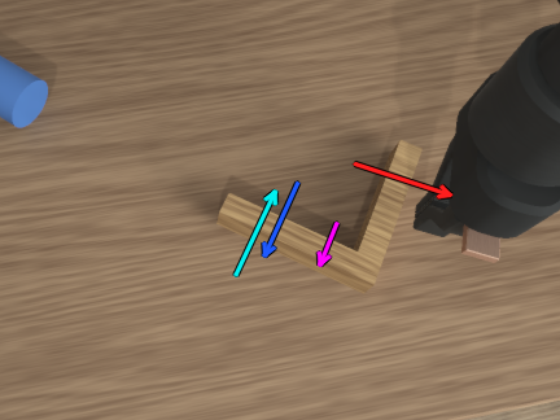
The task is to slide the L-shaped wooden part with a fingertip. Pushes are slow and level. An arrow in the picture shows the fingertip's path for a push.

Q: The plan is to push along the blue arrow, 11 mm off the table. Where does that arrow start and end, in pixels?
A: From [297, 183] to [264, 255]

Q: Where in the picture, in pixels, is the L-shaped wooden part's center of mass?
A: [338, 224]

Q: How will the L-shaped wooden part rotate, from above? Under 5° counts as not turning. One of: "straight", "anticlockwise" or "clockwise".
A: anticlockwise
